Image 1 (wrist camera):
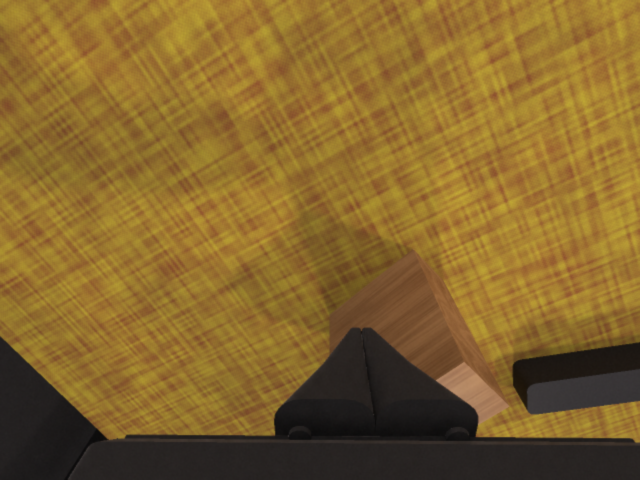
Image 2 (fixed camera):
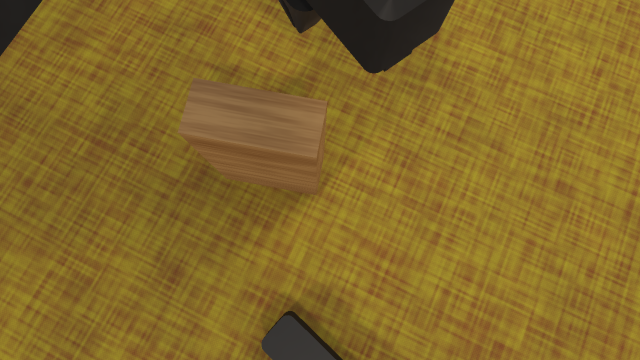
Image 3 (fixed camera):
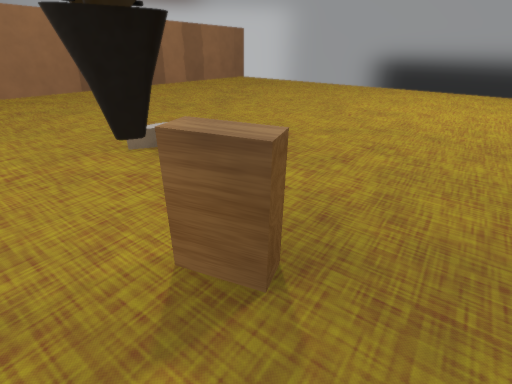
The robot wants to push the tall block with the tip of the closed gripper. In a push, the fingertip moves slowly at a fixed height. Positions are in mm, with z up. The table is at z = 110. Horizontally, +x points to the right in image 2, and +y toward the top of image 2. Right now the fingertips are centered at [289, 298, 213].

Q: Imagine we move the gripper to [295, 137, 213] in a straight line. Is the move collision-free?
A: Yes.
